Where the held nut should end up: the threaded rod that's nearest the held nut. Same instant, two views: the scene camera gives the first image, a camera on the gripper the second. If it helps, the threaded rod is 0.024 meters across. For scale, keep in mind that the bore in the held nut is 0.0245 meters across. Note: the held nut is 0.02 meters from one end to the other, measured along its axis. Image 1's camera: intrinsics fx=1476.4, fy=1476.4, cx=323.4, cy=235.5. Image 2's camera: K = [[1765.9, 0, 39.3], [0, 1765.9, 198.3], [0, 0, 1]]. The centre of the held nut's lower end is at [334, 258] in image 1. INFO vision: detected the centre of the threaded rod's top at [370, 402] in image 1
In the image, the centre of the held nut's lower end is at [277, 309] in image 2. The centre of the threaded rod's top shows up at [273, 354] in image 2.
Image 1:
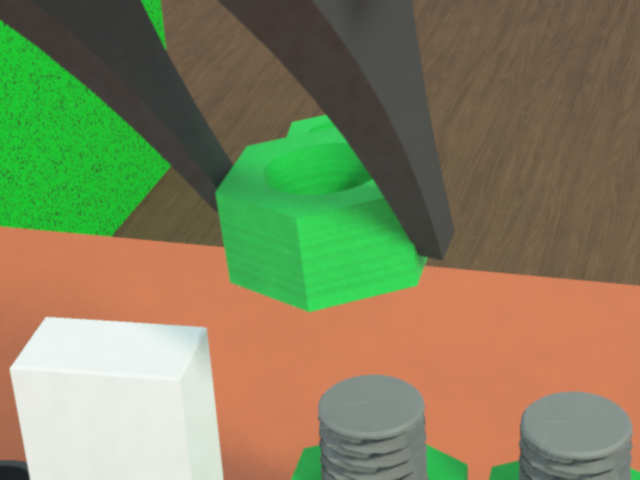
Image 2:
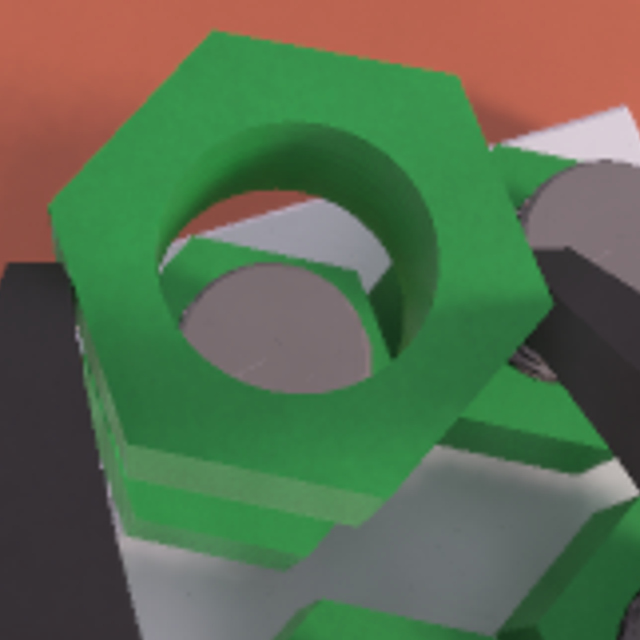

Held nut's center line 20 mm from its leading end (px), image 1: [323, 169]
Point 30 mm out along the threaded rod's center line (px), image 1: [365, 282]
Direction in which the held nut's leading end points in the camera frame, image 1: [0.11, 0.89, 0.44]
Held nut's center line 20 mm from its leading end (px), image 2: [296, 255]
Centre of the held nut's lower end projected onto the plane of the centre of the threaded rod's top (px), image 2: [233, 382]
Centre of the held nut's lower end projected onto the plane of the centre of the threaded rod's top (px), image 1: [343, 404]

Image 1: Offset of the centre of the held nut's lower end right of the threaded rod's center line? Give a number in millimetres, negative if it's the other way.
-5.9

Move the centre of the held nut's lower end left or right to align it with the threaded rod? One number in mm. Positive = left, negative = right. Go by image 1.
-5.9

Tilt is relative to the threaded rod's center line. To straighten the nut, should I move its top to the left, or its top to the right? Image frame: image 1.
Top to the right

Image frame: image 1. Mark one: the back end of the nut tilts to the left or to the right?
left

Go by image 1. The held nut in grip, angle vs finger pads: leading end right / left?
Right

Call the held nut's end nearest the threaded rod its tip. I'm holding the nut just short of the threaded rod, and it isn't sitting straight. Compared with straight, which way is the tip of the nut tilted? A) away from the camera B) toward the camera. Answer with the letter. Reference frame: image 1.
B

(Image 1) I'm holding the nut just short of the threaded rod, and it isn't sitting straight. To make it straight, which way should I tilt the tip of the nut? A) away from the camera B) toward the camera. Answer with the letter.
A

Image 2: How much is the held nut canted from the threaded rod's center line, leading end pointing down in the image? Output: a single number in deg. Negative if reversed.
0
